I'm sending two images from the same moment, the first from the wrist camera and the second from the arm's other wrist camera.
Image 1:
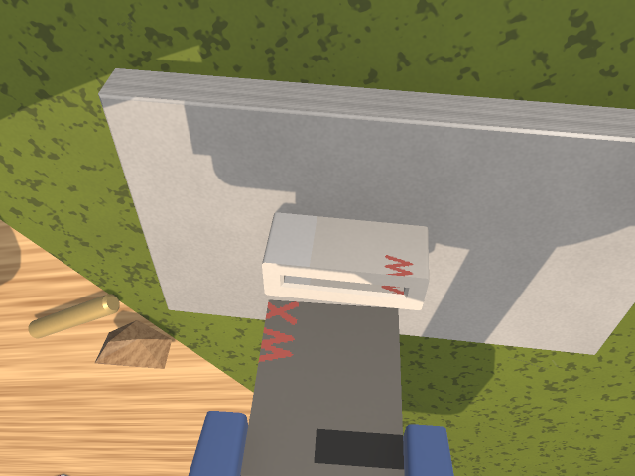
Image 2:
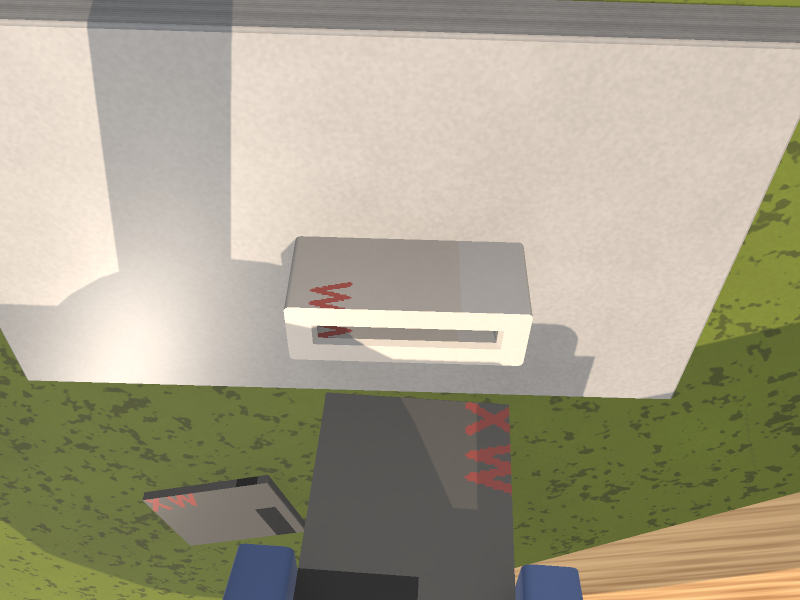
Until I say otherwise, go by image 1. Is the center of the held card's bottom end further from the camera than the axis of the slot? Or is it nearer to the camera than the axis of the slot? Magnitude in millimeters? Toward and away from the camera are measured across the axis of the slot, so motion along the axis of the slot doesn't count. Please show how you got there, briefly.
Image 1: leading end at (333, 306), slot at (343, 287)
Image 2: leading end at (416, 402), slot at (407, 337)
Let g be the gap along the axis, d the offset away from image 1's camera, and s the offset to the right in image 1
s ≈ -1.6 mm
In image 1 it looks 3.8 mm out along the axis: 0.8 g + 0.6 d + 0.01 s = 3.8
In image 2 it looks 8.5 mm out along the axis: 0.76 g - 0.65 d - 0.02 s = 8.5
Solving: g = 7.7 mm, d = -4.0 mm
Answer: 4.0 mm nearer
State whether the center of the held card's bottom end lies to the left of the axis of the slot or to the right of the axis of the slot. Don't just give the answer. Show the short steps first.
Leading end at (333, 306), slot at (343, 287)
Gap along the axis ≈ 7.8 mm
Pushed straight in, it lands at (336, 274)
Its miss has a component of 8.1 px to the left
Scale that way ≈ 5.05 px/mm
Offset = 8.1 / 5.05 = 1.6 mm
Answer: left
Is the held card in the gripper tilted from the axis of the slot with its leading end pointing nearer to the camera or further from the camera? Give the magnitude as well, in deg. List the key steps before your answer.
Leading end at (333, 306)
30 mm back along its center line: (322, 470)
If it were straight, that would be at (313, 470)
The difference has a component of 0.8 px nearer to the camera
At about 2.38 px/mm, that's 0.8 / 2.38 = 0.3 mm
Its back end leans asin(0.3 / 30) = 1° that way, so its leading end points further from the camera
Answer: 1° further
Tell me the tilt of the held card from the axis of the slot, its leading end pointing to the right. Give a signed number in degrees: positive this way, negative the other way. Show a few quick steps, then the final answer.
Leading end at (333, 306)
30 mm back along its center line: (322, 470)
If it were straight, that would be at (313, 470)
The difference has a component of 9.0 px to the right
At about 6.69 px/mm, that's 9.0 / 6.69 = 1.3 mm
Its back end leans asin(1.3 / 30) = 2° that way, so its leading end points to the left
Answer: -2
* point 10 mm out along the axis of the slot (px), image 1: (339, 329)
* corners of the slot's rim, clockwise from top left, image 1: (283, 277), (405, 289), (403, 297), (283, 284)
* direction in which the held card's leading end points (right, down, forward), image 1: [0.07, -0.73, 0.68]
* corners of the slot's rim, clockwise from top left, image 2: (316, 328), (498, 334), (496, 346), (317, 341)
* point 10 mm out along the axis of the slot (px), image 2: (406, 397)
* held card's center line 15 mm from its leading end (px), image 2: (410, 505)
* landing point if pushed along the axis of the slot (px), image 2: (417, 356)
